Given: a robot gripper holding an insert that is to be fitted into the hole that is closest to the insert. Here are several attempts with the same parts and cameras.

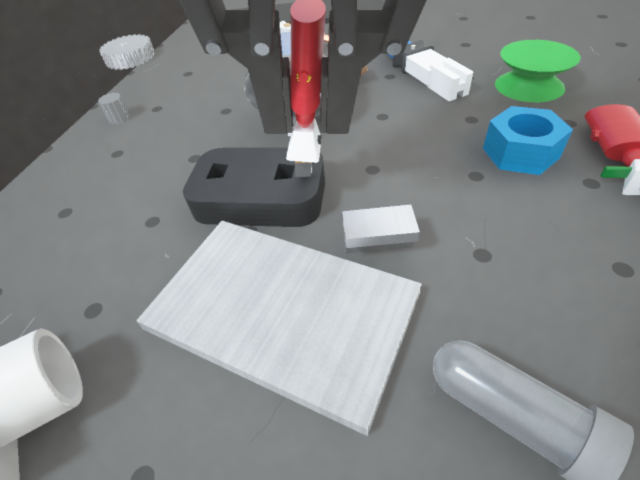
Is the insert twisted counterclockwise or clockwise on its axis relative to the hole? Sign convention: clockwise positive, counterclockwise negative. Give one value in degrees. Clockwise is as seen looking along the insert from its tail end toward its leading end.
-3
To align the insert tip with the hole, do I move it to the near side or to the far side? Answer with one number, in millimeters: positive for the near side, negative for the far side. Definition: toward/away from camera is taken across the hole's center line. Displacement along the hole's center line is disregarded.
-5
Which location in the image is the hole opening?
(284, 171)
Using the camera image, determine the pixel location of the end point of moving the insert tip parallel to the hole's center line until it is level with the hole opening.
(304, 175)
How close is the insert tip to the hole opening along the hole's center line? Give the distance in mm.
3 mm

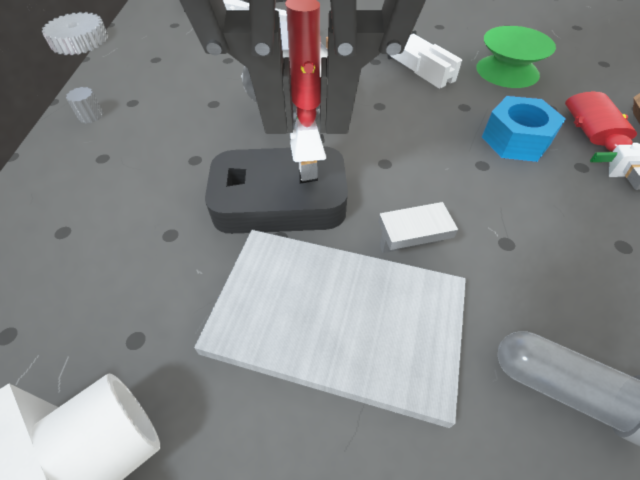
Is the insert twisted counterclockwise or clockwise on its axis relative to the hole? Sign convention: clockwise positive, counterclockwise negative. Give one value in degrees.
-5
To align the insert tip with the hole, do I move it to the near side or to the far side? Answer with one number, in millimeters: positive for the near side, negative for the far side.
-3
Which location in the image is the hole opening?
(308, 173)
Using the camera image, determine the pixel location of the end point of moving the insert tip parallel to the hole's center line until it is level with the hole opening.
(308, 179)
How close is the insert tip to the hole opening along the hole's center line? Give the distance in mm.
3 mm

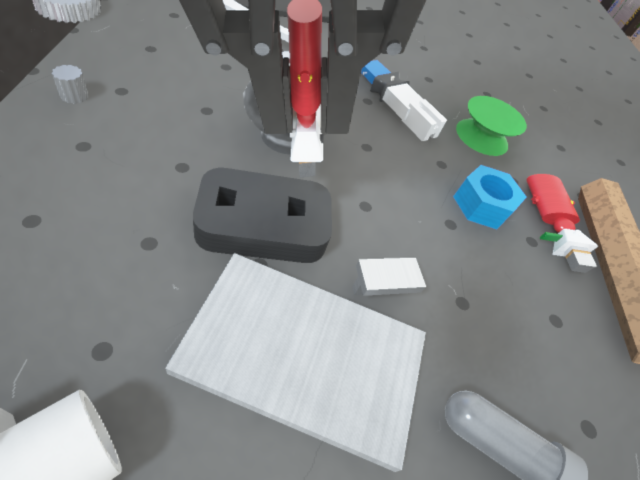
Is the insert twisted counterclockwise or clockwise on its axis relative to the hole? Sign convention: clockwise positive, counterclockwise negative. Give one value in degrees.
0
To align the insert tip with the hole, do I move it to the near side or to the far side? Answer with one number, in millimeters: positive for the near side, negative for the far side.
8
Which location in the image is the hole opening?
(296, 207)
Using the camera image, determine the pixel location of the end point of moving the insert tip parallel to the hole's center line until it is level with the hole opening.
(300, 195)
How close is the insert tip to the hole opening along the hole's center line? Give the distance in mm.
18 mm

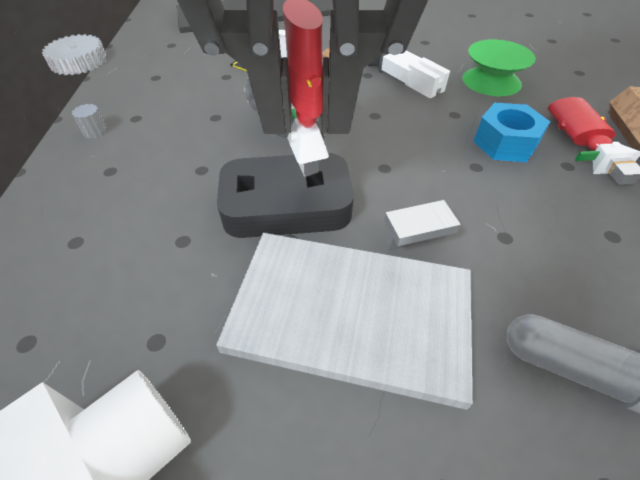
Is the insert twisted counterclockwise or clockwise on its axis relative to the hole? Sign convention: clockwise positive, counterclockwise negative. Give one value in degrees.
-12
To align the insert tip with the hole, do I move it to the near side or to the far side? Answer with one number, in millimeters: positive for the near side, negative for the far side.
-4
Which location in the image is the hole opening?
(314, 178)
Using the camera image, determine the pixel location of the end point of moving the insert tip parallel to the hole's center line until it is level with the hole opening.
(308, 183)
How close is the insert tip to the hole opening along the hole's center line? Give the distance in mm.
10 mm

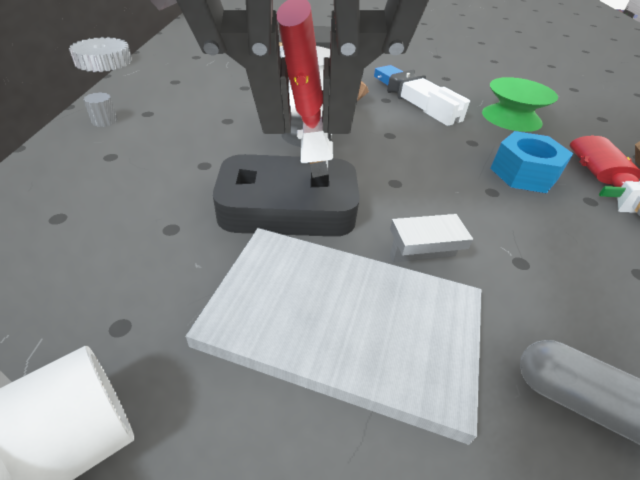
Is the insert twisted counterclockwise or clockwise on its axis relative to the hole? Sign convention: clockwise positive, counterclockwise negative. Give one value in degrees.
1
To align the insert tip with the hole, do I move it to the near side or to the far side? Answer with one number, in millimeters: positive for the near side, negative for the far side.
4
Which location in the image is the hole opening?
(319, 180)
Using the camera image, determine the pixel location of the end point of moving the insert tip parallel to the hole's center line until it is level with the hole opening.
(320, 175)
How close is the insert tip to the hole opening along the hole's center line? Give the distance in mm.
3 mm
